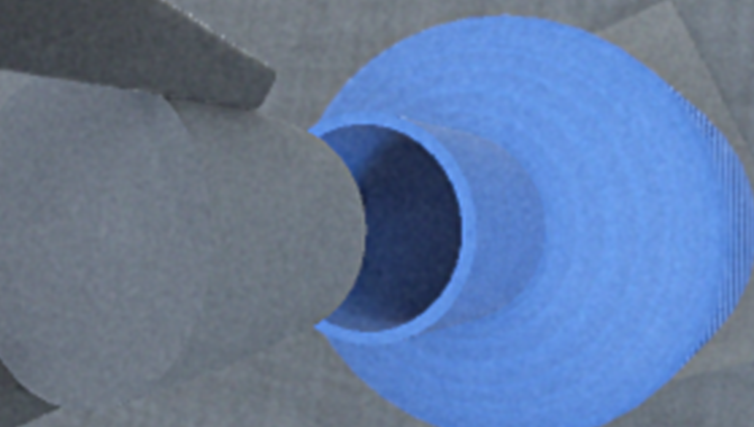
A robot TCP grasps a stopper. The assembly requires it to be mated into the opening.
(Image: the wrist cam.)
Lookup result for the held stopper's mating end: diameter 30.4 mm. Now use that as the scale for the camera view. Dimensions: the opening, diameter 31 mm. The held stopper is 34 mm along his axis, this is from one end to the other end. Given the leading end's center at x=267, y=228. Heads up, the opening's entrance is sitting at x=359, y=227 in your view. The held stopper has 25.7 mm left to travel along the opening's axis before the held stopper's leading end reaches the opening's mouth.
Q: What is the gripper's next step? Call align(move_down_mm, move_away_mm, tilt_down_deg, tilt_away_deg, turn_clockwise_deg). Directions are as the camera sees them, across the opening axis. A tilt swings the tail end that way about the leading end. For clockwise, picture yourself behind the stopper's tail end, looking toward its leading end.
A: align(0.0, 0.0, 0, 0, 0)
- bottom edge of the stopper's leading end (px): x=271, y=335
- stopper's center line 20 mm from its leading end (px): x=167, y=230
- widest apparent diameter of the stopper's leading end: 212 px
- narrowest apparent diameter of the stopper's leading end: 180 px
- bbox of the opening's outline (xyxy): [270, 124, 462, 331]
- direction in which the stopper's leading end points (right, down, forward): [0.62, 0.05, 0.78]
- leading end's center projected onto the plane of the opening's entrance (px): x=359, y=226
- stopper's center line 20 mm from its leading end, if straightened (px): x=168, y=230
